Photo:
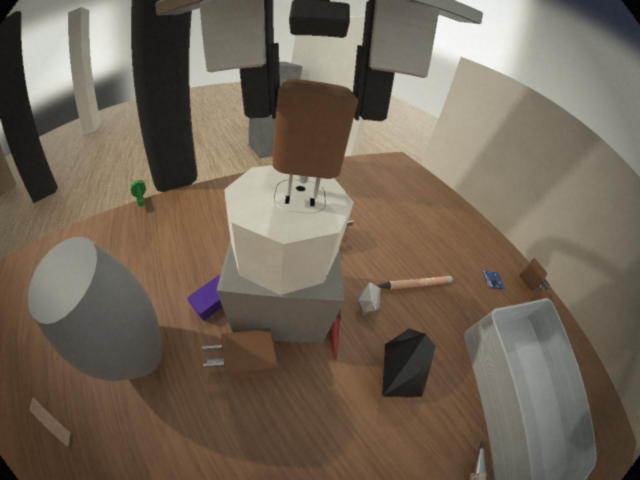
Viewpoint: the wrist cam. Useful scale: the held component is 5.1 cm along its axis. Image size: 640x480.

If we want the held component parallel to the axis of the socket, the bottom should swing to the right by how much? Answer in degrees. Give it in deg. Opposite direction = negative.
0
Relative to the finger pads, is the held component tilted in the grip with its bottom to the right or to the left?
left
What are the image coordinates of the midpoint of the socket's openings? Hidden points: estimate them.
(300, 194)
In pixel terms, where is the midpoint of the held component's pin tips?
(302, 187)
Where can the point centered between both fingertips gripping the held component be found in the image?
(315, 112)
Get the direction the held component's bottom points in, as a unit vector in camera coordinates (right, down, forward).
[-0.16, 0.68, 0.71]
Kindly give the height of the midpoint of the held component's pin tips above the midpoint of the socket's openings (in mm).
5.1 mm
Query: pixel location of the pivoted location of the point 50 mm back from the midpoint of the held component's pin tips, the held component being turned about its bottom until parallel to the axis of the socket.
(318, 89)
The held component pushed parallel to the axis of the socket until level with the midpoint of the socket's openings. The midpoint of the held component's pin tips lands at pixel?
(301, 195)
